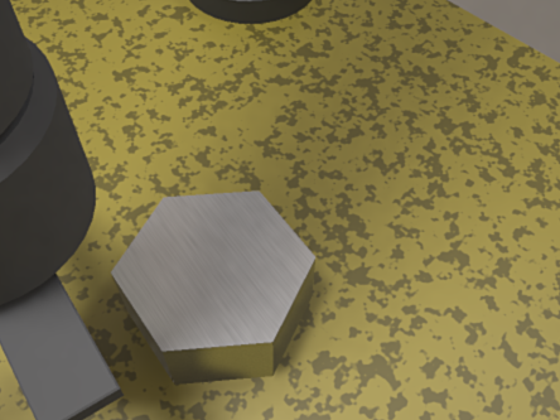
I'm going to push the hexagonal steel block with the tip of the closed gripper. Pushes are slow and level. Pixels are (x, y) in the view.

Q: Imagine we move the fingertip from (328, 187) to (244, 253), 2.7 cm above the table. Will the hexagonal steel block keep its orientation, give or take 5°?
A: Yes
